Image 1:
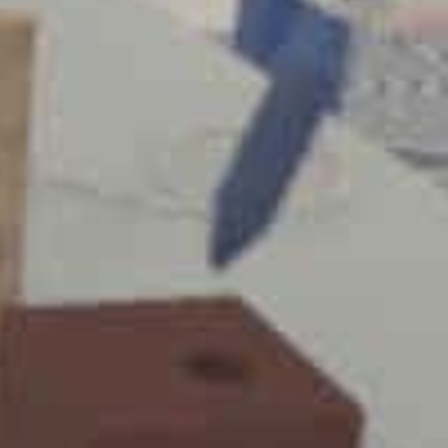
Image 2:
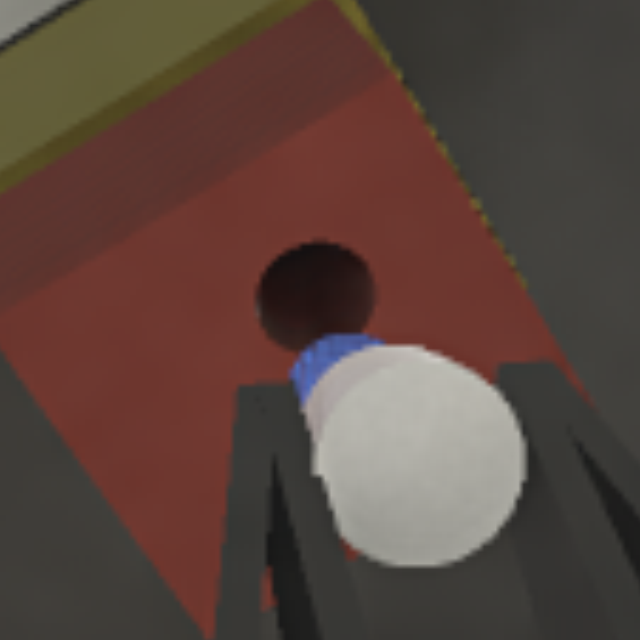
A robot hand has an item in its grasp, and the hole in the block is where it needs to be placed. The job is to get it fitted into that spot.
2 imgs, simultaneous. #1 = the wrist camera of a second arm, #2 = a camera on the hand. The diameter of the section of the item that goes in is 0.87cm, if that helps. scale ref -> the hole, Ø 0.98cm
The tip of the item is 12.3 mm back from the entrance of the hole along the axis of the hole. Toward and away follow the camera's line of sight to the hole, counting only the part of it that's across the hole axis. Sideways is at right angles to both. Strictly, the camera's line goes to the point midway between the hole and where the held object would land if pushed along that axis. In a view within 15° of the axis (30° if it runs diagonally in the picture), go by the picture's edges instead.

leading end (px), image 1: [213, 271]
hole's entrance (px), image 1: [221, 366]
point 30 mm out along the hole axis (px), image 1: [247, 136]
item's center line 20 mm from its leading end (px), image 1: [283, 128]
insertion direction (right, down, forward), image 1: [-0.10, 0.97, 0.22]
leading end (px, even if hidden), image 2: [339, 384]
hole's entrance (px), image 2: [315, 298]
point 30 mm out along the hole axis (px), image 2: [388, 456]
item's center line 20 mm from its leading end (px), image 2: [364, 409]
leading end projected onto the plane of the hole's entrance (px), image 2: [313, 325]
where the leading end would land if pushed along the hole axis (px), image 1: [203, 363]

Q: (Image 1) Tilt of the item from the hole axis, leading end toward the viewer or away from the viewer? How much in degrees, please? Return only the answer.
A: 4° toward

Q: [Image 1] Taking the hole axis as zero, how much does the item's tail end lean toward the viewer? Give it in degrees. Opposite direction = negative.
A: -4

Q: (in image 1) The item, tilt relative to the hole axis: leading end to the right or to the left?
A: left

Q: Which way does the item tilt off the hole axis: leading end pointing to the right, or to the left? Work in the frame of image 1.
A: left

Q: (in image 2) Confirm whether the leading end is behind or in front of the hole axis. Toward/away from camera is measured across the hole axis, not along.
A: behind
